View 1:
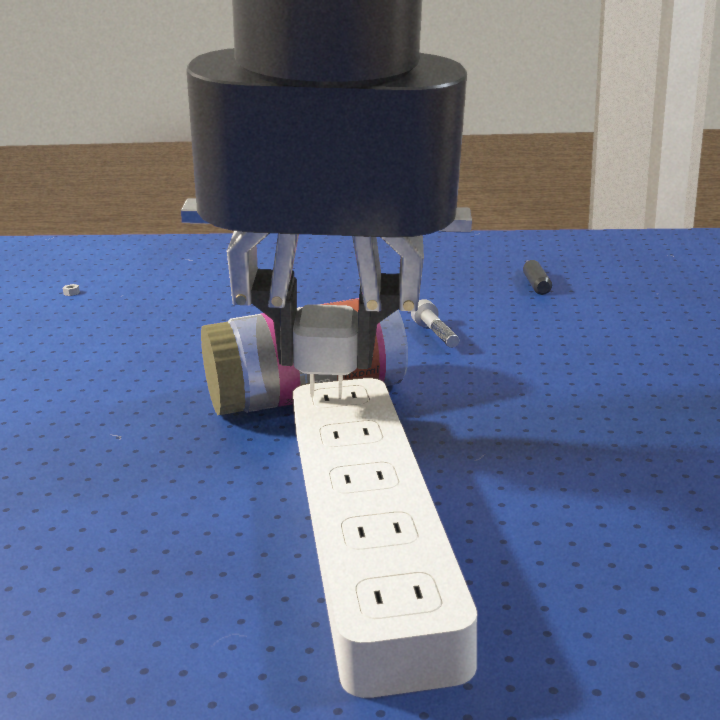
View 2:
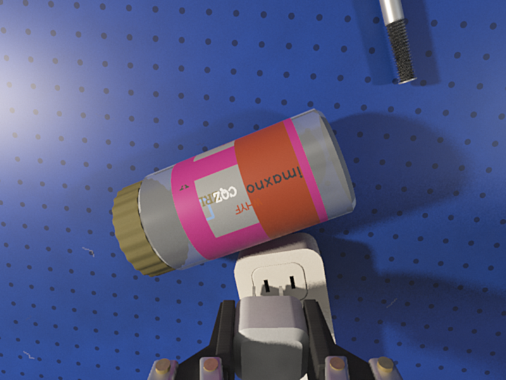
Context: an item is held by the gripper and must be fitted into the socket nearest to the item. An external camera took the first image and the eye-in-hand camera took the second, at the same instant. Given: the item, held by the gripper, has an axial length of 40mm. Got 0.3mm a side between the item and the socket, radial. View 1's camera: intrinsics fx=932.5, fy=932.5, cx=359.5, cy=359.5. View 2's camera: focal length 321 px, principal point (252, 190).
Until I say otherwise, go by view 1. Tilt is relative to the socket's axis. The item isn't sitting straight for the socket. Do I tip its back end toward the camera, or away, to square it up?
Away
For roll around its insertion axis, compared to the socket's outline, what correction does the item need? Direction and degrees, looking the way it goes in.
Counterclockwise 11°
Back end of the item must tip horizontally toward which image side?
Left
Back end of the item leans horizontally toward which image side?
Right
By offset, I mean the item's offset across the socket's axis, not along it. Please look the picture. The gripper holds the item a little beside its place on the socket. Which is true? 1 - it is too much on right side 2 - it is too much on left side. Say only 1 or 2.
2
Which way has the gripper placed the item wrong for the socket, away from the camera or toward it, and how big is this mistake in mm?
Toward the camera, 2 mm.
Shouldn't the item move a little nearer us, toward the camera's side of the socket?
No
